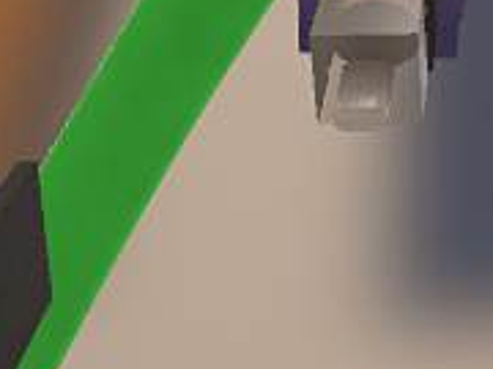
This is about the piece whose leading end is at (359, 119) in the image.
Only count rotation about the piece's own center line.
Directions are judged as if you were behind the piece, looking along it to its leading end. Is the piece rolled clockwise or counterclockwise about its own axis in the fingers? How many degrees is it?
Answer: Clockwise, 5°

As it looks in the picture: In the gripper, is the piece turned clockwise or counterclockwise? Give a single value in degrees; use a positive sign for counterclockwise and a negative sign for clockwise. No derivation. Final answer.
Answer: 5

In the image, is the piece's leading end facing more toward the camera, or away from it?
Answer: Toward
